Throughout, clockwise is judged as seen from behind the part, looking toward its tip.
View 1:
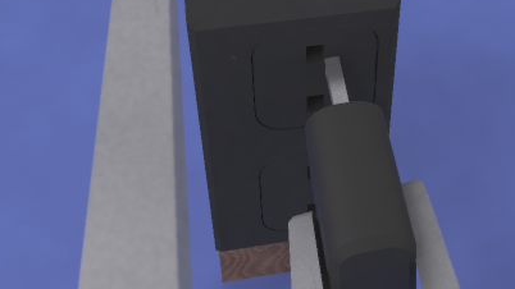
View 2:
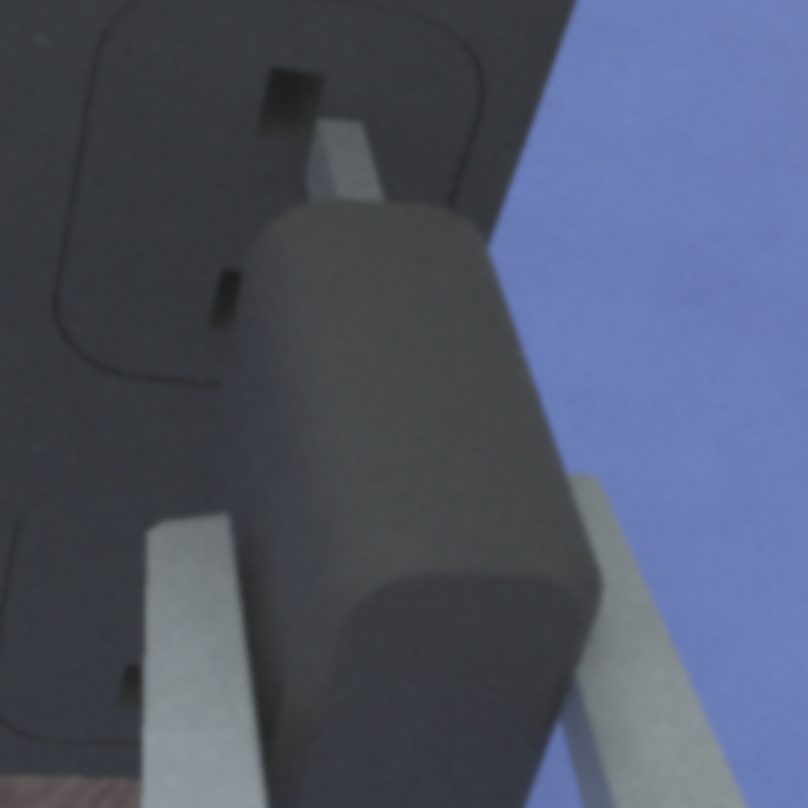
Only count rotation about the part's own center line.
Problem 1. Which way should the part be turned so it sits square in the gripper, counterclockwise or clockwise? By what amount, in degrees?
Counterclockwise, 13°
